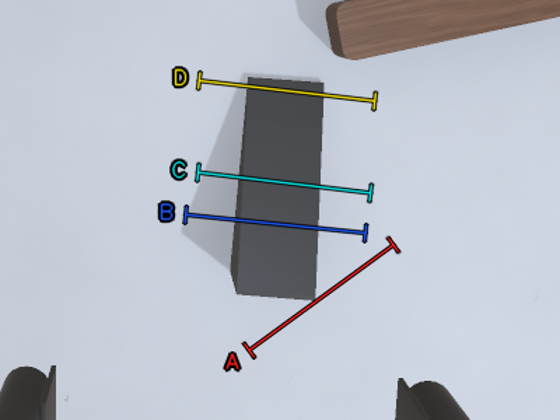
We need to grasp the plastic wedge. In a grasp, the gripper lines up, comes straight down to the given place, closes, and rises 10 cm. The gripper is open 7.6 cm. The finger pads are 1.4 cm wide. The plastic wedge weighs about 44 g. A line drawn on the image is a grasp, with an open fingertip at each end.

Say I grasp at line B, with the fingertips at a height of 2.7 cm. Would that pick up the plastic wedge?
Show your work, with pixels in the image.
Open fingertips: [185, 214] and [365, 233]
Way in: clear.
Between the pads: nothing. They close 0.4 cm short of it.
Answer: No
